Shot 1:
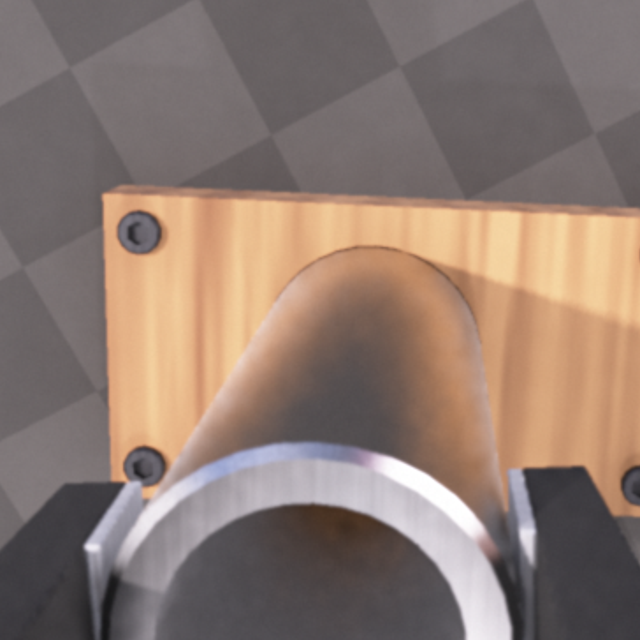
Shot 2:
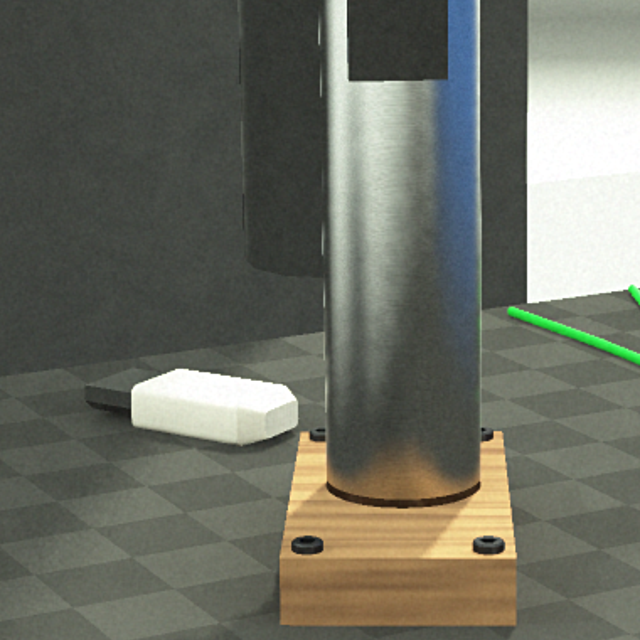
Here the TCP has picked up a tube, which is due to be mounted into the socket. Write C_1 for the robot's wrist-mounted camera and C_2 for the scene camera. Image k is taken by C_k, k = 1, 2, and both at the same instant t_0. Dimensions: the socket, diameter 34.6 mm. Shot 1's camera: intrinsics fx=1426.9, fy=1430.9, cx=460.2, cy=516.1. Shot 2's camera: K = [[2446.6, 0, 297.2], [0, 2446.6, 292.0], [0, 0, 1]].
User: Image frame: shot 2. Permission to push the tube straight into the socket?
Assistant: Yes. It's lined up and straight, so push it straight in.
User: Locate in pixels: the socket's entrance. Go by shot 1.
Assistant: [372, 356]
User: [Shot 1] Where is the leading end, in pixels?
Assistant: [371, 358]
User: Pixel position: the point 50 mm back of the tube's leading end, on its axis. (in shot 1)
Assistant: [354, 441]
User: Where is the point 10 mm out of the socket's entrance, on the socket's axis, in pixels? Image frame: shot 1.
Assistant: [369, 369]
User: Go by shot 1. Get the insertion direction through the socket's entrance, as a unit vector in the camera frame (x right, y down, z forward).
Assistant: [-0.02, -0.31, 0.95]
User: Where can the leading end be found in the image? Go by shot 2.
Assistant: [403, 476]
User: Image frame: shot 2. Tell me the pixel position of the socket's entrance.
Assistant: [403, 484]
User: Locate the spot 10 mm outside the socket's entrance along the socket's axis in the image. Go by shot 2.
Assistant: [402, 441]
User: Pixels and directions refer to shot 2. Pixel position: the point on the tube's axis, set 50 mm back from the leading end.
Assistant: [401, 256]
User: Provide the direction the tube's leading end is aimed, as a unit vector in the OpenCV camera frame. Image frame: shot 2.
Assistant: [0.02, 0.98, 0.22]
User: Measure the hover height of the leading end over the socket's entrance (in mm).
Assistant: 2 mm
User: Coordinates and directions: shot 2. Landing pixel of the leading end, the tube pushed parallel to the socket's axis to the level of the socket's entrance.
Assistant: [403, 484]
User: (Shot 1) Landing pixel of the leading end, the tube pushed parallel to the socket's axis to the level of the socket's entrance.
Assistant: [372, 355]
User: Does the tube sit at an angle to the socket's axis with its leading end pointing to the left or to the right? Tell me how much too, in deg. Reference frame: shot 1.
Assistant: Right, 0.4°
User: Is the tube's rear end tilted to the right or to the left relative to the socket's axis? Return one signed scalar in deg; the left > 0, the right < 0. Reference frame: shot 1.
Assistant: 0.4
